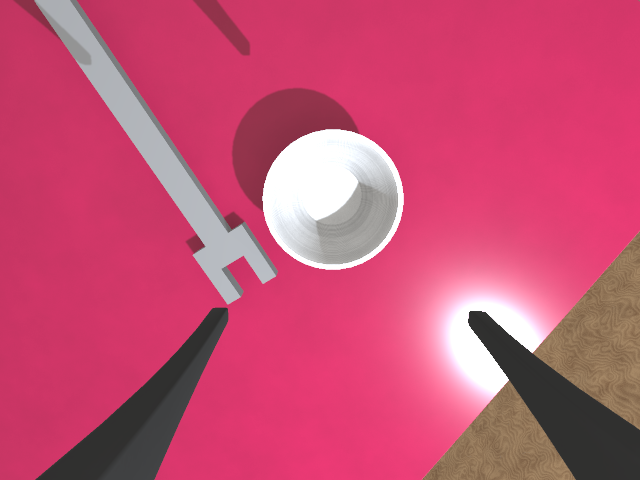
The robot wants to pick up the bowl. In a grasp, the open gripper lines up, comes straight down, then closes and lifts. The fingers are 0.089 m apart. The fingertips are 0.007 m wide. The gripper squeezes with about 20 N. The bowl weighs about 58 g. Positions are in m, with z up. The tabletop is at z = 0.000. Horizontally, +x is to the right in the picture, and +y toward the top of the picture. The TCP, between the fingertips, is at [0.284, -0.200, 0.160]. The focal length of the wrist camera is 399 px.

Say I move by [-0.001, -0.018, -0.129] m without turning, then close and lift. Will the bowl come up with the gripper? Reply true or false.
false

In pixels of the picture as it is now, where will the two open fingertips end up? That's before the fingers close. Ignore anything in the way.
[271, 261] and [399, 262]
